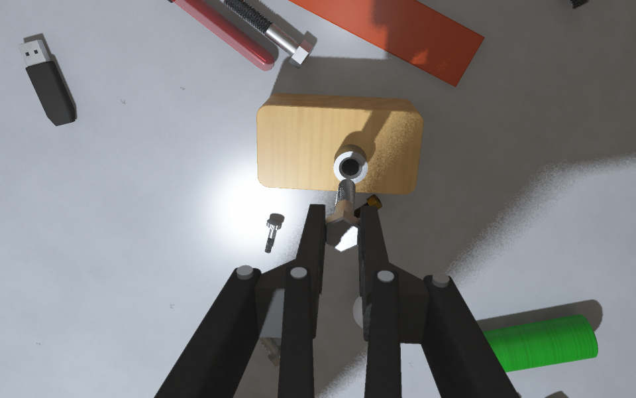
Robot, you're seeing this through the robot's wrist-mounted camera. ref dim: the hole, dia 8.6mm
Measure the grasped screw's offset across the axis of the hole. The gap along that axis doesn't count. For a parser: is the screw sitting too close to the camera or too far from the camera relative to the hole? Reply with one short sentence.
It is too far from the camera.

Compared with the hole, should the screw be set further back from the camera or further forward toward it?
Further forward

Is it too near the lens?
No

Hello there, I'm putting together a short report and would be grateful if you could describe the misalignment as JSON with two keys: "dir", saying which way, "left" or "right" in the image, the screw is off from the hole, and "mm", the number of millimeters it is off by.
{"dir": "left", "mm": 1.9}

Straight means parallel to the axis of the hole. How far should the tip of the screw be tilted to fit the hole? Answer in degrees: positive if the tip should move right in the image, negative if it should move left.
-2°
